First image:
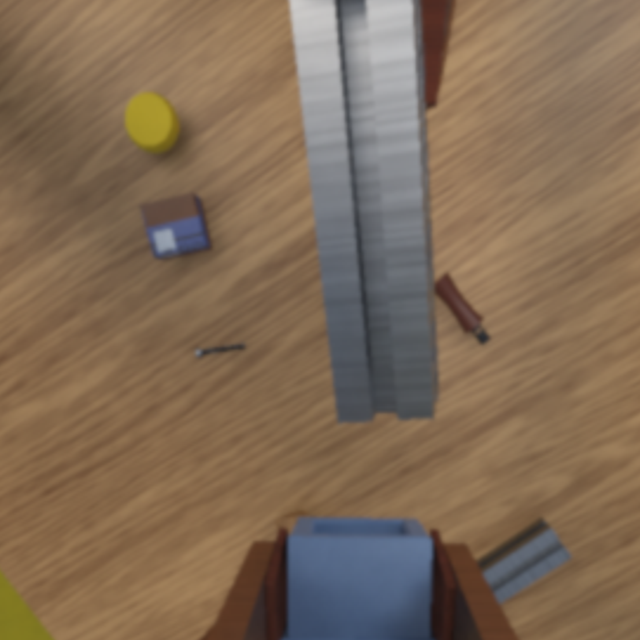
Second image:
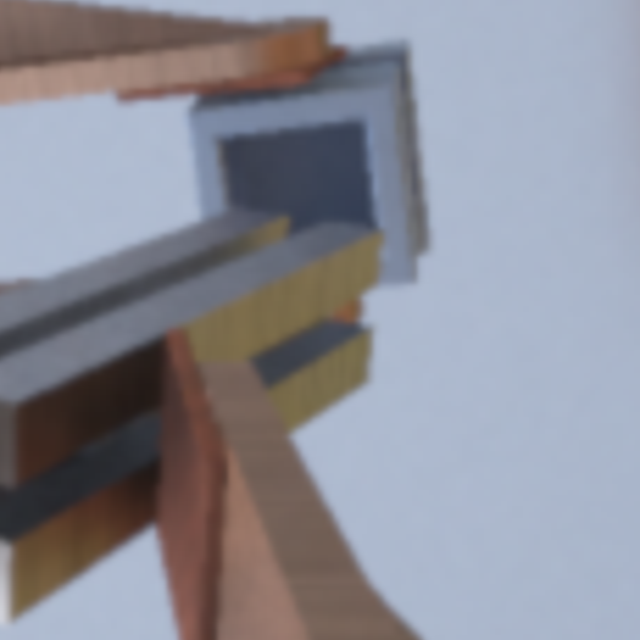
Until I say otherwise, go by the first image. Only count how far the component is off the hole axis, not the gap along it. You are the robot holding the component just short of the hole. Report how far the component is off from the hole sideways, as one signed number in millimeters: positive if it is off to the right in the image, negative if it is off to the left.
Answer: +6.7 mm
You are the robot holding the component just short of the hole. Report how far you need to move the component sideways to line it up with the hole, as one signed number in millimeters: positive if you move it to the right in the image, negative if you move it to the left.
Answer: -6.7 mm
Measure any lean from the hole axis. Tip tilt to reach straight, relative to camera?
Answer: 17.0° toward the camera.
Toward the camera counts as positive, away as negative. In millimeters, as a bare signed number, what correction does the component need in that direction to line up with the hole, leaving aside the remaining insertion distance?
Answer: 1.8
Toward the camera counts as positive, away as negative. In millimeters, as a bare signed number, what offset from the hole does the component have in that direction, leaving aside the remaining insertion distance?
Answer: -1.8
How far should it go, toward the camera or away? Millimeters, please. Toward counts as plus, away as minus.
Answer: +1.8 mm
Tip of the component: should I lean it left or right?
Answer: Left.
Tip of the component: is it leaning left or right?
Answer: Right.
